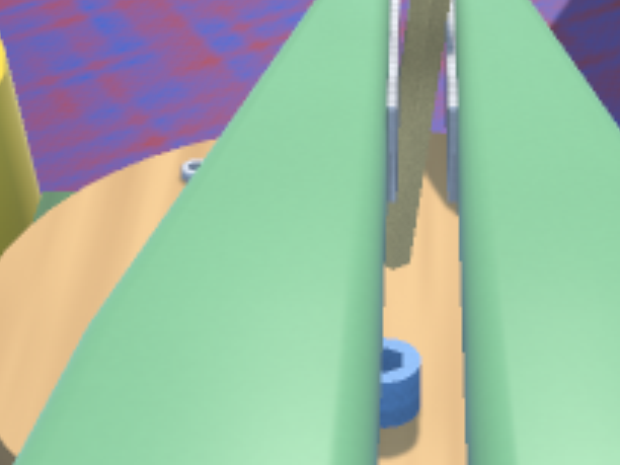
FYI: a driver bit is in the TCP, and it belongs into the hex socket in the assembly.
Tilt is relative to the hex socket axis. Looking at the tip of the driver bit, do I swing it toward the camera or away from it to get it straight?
Toward

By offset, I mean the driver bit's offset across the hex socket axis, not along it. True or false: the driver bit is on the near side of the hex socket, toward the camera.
False

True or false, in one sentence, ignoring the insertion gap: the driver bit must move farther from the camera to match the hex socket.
False, it must not move farther from the camera.

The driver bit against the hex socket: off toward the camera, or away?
away

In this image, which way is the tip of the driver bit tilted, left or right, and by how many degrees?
Left, 5.5 degrees

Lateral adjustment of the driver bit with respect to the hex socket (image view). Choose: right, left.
Left
